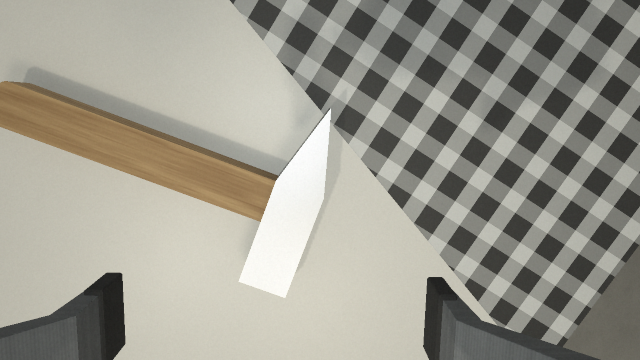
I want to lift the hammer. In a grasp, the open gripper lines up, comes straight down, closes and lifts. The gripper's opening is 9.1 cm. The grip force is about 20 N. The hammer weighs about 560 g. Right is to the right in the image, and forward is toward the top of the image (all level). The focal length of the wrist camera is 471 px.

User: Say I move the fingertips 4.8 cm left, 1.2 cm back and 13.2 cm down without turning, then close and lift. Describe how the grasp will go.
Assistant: A finger hits the hammer on the way in.

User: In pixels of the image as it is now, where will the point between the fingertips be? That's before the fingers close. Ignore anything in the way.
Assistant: (211, 233)

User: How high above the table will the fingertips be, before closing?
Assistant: 1.4 cm
